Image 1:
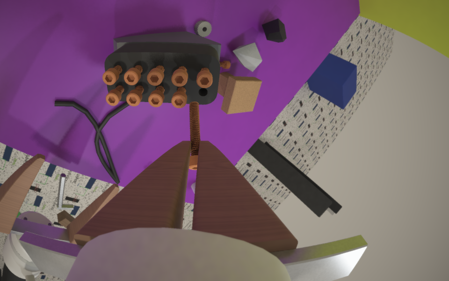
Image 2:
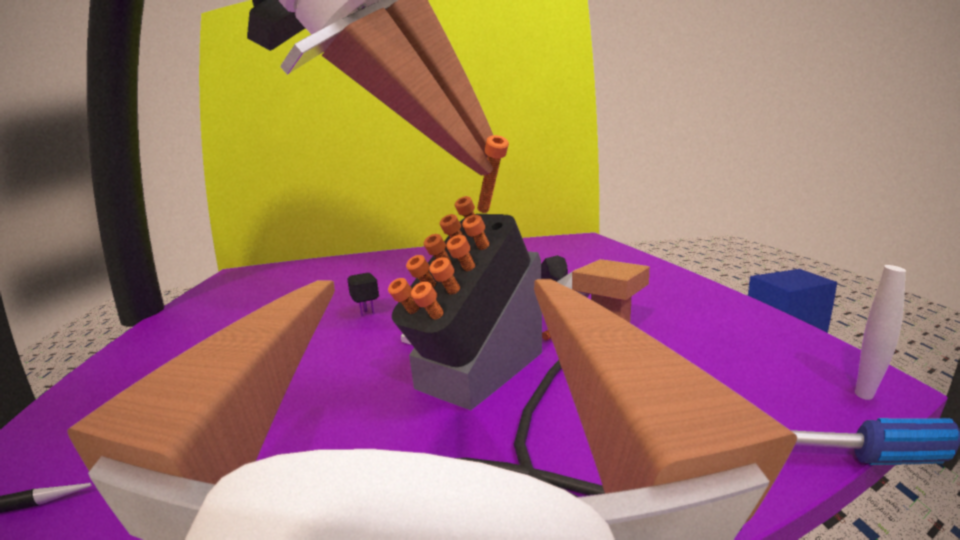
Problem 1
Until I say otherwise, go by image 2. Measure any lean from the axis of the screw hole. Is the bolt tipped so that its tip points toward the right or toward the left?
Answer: Its tip points toward the left.
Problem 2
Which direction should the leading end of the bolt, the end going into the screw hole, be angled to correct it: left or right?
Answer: right
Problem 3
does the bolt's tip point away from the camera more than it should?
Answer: yes
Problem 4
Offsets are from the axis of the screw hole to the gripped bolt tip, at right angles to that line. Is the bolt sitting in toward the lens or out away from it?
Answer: in
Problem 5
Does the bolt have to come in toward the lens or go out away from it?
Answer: out
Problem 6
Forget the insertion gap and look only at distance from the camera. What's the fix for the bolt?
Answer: Move it away from the camera.
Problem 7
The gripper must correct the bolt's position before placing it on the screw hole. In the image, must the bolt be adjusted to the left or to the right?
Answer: To the right
